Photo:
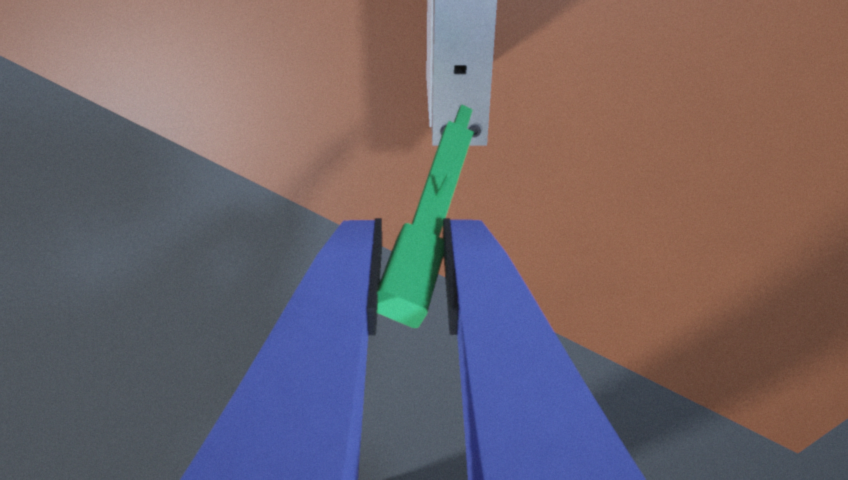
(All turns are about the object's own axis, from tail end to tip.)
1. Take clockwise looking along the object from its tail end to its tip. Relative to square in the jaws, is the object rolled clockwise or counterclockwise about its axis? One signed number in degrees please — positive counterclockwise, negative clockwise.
-21
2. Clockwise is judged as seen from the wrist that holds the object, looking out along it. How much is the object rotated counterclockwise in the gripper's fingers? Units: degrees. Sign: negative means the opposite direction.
-21
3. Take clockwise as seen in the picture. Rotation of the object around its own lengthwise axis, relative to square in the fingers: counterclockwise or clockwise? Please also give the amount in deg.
21 degrees clockwise
